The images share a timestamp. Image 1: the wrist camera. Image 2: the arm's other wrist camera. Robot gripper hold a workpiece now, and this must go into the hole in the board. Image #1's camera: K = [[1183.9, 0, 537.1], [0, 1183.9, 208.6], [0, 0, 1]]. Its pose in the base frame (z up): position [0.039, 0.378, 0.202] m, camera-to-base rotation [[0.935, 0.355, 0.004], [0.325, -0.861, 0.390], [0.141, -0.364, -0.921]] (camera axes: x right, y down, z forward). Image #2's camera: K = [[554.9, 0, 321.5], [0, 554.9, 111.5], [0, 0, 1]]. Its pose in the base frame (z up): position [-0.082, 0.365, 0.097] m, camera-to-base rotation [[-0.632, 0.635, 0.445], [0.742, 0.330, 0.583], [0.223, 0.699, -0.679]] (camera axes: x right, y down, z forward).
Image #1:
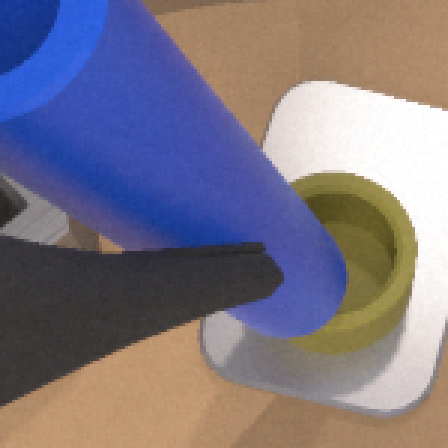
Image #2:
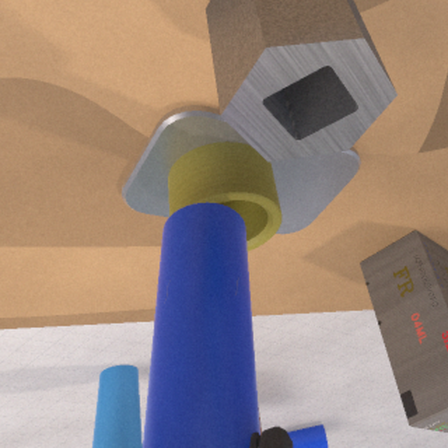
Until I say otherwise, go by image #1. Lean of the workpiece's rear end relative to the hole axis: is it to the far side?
No
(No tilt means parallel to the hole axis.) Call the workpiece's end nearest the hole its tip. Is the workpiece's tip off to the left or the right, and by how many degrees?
The right, 10°
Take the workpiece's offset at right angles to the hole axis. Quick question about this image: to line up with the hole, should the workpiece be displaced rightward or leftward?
It should be displaced rightward.
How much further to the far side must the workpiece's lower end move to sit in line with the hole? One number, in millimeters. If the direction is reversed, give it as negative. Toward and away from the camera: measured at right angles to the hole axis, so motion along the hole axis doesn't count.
6.3
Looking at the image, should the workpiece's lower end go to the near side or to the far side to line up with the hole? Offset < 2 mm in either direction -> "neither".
Far side
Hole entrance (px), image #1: (333, 247)
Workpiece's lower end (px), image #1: (288, 279)
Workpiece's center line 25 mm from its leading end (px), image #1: (247, 242)
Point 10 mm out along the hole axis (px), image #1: (332, 225)
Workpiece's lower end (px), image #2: (204, 232)
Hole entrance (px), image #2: (227, 227)
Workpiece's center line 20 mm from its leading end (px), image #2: (204, 308)
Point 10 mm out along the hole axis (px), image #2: (232, 264)
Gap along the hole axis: 5.7 mm
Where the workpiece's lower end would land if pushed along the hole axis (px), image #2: (202, 211)
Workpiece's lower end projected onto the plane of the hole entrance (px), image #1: (290, 290)
